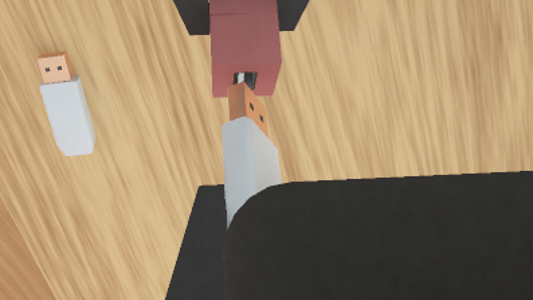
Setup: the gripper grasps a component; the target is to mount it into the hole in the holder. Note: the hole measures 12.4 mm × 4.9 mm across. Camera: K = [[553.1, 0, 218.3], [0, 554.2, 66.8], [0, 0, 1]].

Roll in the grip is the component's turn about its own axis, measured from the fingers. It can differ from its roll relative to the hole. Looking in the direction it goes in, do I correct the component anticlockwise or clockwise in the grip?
clockwise

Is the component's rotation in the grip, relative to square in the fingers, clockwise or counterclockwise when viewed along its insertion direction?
Counterclockwise

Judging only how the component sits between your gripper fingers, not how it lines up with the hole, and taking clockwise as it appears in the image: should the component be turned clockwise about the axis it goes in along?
Yes

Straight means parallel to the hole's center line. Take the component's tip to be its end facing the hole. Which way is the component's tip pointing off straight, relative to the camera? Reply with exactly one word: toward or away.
away

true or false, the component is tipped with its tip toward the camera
false

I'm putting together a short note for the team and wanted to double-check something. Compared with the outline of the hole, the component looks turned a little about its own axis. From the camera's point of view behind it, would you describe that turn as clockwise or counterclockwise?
Counterclockwise

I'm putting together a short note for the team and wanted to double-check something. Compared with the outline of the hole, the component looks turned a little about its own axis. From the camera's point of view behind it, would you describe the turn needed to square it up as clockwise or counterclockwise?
Clockwise

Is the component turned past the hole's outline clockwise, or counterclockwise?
counterclockwise

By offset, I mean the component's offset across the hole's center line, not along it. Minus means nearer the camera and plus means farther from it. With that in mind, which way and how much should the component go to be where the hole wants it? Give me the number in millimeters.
+4.5 mm
